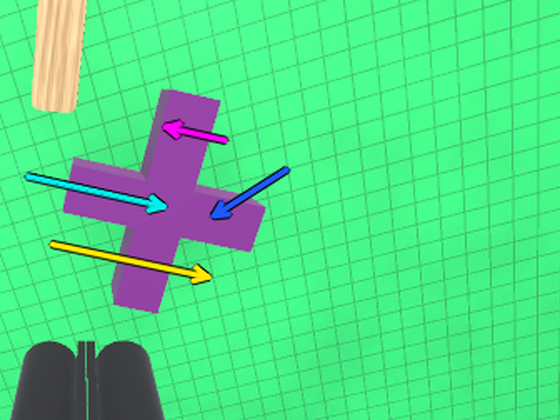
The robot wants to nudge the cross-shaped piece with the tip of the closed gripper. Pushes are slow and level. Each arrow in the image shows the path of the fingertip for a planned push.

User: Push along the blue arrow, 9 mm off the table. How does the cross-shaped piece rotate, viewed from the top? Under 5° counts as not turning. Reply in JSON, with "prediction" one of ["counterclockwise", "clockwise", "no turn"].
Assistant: {"prediction": "clockwise"}
